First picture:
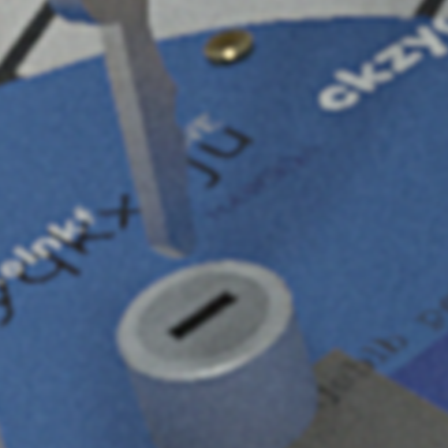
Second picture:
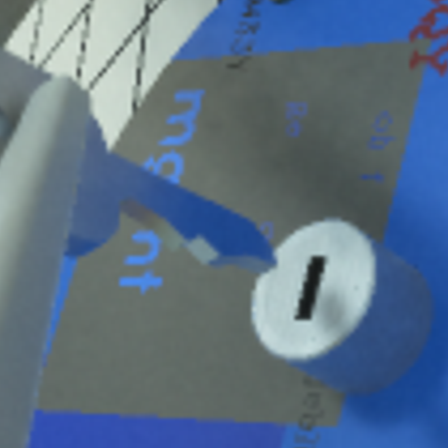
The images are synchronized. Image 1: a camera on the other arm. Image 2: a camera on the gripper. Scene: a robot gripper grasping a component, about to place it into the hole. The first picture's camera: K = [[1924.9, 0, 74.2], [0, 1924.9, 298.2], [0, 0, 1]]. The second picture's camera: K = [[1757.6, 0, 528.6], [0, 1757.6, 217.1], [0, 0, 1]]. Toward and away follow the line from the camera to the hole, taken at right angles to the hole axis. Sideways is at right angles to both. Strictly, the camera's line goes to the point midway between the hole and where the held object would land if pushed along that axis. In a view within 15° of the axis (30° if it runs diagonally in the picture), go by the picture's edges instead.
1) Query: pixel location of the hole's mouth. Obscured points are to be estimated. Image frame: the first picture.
[202, 315]

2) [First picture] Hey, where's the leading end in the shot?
[182, 250]

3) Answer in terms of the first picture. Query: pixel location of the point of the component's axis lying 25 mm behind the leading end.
[131, 22]

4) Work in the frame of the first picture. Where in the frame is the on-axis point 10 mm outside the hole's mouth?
[177, 237]

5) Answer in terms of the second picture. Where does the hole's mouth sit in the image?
[311, 288]

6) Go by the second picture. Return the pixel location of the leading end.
[268, 262]

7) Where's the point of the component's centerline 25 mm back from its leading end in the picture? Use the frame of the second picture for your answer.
[117, 191]

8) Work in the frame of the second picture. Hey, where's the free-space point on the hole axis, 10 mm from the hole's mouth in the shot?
[259, 256]

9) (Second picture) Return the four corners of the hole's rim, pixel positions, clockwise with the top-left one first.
[310, 257], [327, 257], [311, 320], [294, 319]

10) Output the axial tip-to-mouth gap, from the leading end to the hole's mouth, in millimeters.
8.3 mm

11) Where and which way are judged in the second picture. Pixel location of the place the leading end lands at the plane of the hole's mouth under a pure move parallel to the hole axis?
[310, 288]

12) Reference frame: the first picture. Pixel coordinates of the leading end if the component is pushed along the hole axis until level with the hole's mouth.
[203, 315]

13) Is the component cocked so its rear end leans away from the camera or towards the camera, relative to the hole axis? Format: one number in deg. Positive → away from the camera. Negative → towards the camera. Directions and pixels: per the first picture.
+3

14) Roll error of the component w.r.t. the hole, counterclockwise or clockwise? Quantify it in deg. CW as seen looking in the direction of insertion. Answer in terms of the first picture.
Counterclockwise, 29°

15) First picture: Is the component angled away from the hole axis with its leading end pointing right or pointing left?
Left

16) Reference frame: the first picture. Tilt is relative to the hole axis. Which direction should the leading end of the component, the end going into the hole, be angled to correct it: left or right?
right

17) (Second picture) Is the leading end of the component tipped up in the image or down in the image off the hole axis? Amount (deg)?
Up, 5°

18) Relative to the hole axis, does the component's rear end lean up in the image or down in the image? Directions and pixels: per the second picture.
Down
